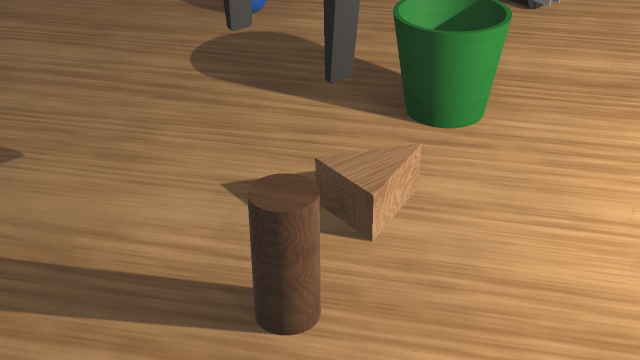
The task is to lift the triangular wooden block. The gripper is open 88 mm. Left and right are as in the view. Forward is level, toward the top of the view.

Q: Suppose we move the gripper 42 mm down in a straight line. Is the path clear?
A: Yes
